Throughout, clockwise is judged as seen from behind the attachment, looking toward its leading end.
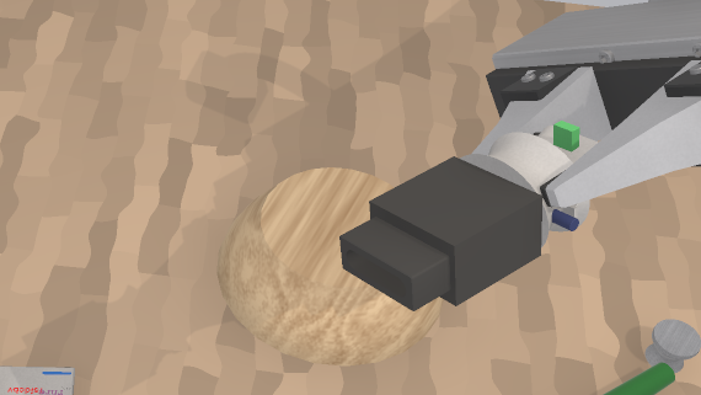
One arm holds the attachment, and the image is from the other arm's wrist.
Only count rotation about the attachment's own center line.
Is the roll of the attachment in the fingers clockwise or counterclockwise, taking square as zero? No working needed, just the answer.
Counterclockwise
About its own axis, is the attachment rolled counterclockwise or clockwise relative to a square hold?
Counterclockwise
